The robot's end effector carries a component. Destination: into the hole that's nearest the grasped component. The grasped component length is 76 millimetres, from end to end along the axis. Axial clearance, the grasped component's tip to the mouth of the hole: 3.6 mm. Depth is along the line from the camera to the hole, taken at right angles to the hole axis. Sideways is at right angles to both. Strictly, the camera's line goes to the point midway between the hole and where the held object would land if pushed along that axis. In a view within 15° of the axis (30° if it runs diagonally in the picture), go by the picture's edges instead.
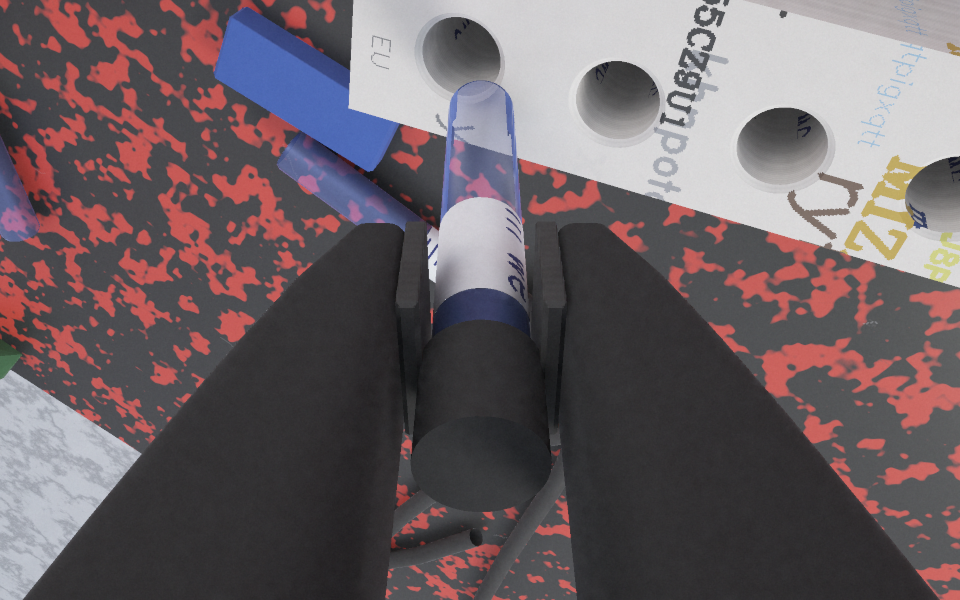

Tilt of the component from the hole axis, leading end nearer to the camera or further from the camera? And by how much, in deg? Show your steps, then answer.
Leading end at (481, 108)
50 mm back along its center line: (481, 291)
If it were straight, that would be at (358, 295)
The difference has a component of 61.5 px nearer to the camera
At about 6.19 px/mm, that's 61.5 / 6.19 = 9.9 mm
Its back end leans asin(9.9 / 50) = 11° that way, so its leading end points further from the camera
Final answer: 11° further
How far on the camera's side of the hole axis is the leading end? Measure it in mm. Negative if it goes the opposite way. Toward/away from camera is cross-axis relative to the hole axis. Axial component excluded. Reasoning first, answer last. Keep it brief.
Leading end at (481, 108), hole at (459, 60)
Gap along the axis ≈ 3.6 mm
Pushed straight in, it lands at (487, 99)
Its miss has a component of 14.0 px further from the camera
Scale that way ≈ 5.38 px/mm
Offset = 14.0 / 5.38 = 2.6 mm
Final answer: -2.6
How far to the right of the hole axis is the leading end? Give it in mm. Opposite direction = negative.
+7.4
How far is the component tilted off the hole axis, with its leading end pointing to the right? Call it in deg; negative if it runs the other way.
-13
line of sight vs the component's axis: 24°
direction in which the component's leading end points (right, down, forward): [0.00, -0.60, 0.80]
